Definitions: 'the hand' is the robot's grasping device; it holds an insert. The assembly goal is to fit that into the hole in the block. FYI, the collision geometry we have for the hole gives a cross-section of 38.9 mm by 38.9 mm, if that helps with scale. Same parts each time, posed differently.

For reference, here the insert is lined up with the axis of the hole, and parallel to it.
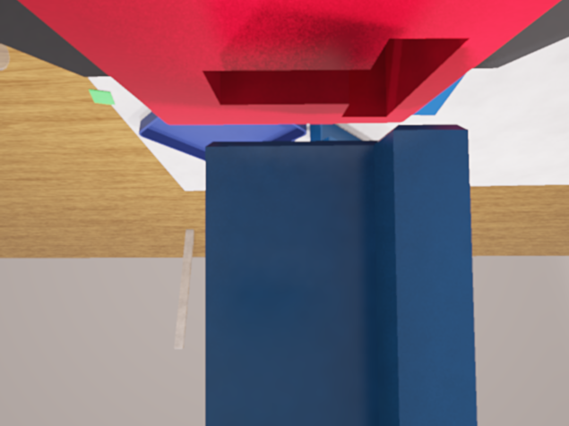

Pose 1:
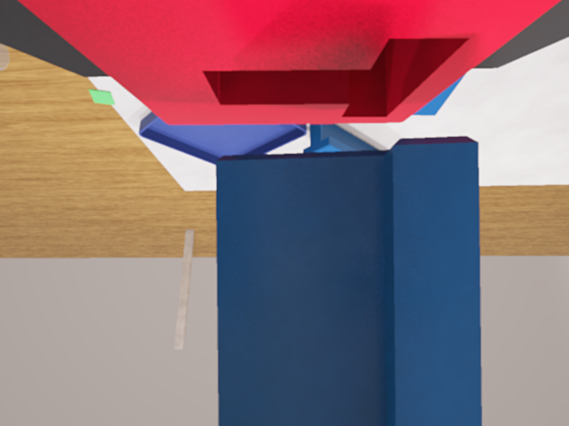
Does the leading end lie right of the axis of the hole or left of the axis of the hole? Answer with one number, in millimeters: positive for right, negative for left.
2.7
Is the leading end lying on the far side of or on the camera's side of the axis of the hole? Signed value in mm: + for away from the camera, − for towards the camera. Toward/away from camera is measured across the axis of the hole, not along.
-1.0
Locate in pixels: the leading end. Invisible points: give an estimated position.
(330, 157)
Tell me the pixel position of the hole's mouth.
(314, 89)

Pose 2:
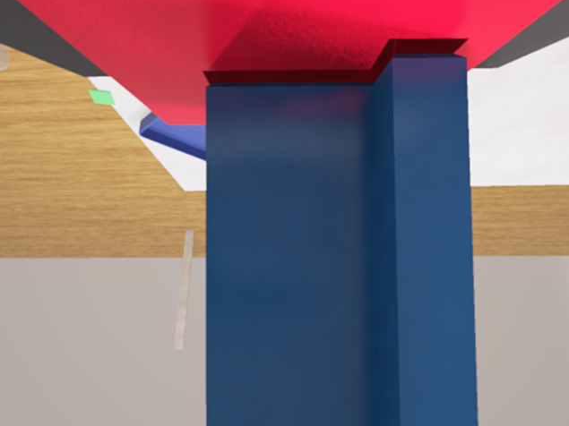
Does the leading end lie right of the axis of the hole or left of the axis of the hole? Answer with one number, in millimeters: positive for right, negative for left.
0.1
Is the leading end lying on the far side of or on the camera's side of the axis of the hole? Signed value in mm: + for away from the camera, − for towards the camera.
0.0
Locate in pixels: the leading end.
(315, 97)
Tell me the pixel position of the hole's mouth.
(314, 89)

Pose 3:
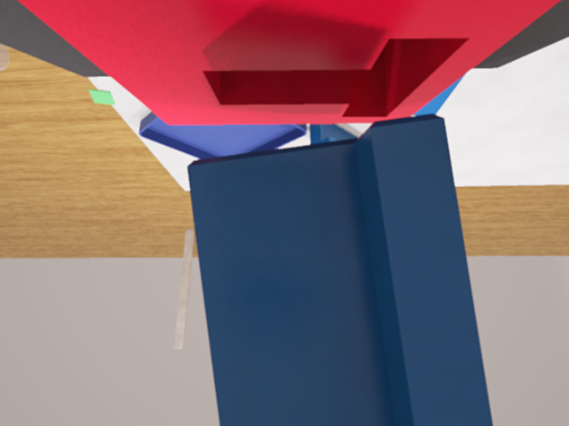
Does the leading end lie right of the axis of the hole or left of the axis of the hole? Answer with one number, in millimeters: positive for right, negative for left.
-3.3
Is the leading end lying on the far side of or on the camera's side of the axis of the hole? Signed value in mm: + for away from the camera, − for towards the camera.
-0.4
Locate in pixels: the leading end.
(298, 153)
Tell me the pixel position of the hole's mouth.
(314, 89)

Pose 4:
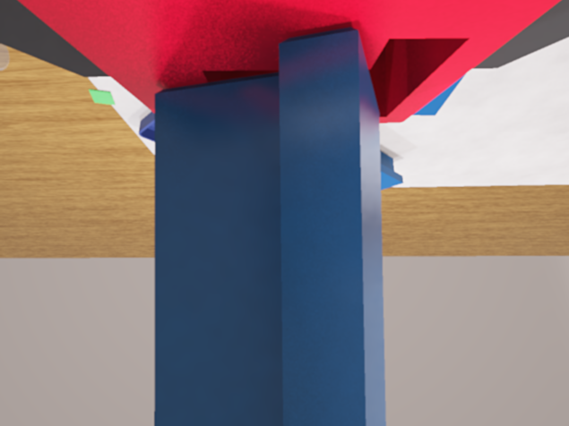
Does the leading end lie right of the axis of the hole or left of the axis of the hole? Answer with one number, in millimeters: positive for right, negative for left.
-8.7
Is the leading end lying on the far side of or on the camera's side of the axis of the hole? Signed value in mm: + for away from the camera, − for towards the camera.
-0.5
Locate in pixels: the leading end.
(268, 90)
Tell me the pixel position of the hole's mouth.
(314, 89)

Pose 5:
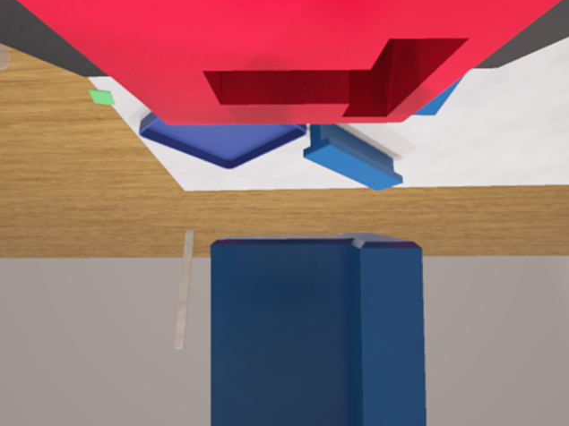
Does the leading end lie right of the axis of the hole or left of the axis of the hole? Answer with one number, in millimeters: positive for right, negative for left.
-2.4
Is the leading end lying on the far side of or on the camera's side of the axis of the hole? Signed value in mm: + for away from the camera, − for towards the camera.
12.3
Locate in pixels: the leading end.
(304, 236)
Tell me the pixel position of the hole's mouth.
(314, 89)

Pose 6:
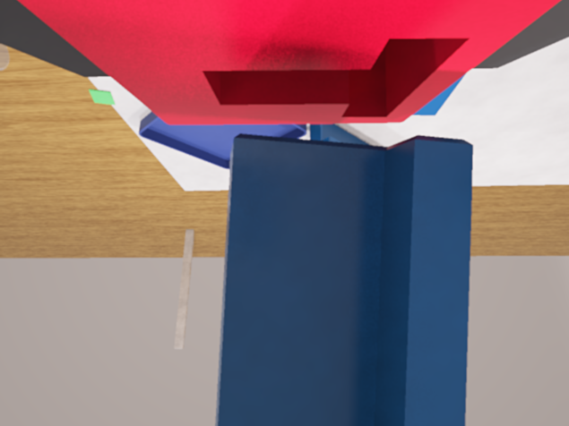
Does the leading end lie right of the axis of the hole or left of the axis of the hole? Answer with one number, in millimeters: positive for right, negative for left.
2.1
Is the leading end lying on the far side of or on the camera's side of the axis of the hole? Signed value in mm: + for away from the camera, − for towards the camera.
5.9
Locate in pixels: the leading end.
(325, 149)
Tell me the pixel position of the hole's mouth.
(314, 89)

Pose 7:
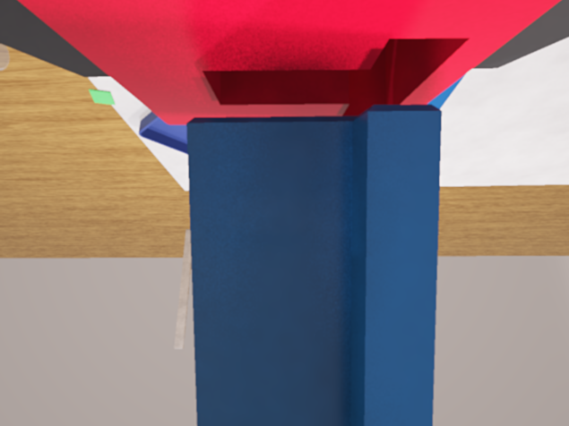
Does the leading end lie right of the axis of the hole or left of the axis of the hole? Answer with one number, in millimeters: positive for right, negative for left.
-3.2
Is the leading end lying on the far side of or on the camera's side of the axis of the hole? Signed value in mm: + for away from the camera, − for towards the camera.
0.2
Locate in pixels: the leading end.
(297, 122)
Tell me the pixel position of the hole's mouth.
(314, 89)
